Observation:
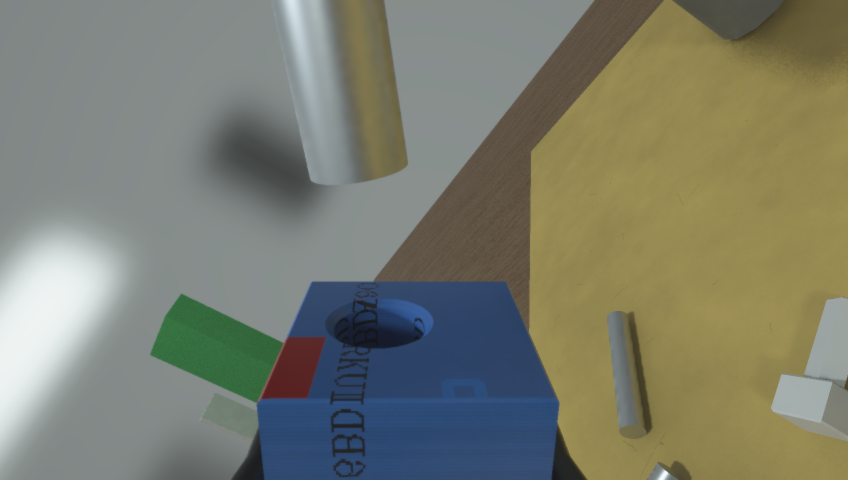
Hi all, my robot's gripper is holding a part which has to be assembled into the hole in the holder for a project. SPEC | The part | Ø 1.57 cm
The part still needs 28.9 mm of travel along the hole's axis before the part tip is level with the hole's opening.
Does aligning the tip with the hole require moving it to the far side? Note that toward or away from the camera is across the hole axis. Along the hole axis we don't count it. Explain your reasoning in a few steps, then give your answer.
Tip at (359, 169), hole at (379, 321)
Gap along the axis ≈ 28.9 mm
Pushed straight in, it lands at (363, 331)
Its miss has a component of 9.7 px to the near side
Scale that way ≈ 2.61 px/mm
Offset = 9.7 / 2.61 = 3.7 mm
=> yes
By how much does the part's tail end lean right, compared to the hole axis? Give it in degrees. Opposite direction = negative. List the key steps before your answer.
Tip at (359, 169)
20 mm back along its center line: (335, 36)
If it were straight, that would be at (355, 35)
The difference has a component of 20.5 px left
At about 6.89 px/mm, that's 20.5 / 6.89 = 3.0 mm
Its tail end leans asin(3.0 / 20) = 9° that way, so its tip points right
=> -9
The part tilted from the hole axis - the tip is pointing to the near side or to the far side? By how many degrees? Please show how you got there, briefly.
If it were straight, the part would be seen about 79° from end-on
It's seen about 77° from end-on
Its tail end leans 79 - 77 = 2° to the near side, so its tip points to the far side
=> far side, 2 deg
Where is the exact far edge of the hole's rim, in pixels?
(378, 301)
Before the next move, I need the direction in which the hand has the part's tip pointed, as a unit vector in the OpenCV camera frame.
[0.13, 0.92, 0.37]
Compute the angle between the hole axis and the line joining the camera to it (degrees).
63 deg
